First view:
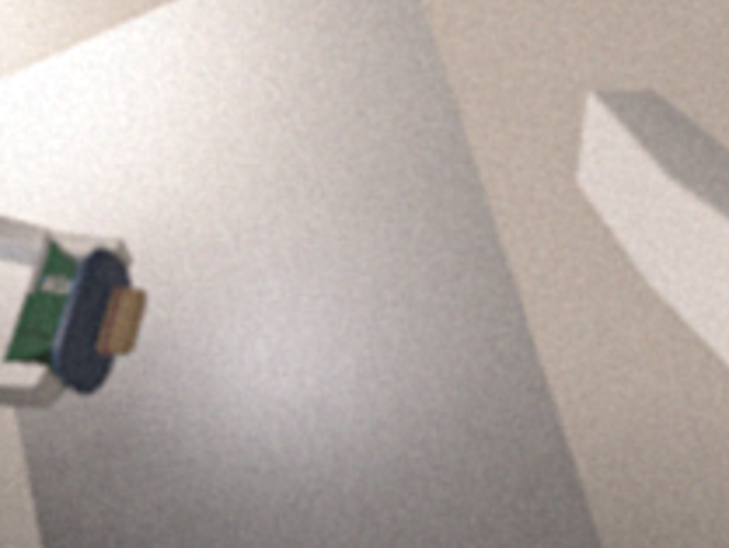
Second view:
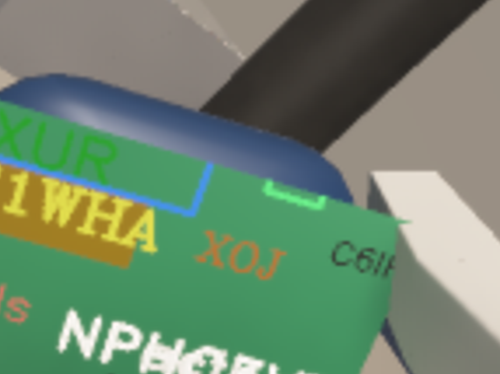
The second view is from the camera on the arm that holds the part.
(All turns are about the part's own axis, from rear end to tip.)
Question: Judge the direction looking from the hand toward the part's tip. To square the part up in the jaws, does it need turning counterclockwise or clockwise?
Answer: Counterclockwise

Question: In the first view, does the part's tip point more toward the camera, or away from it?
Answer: Toward
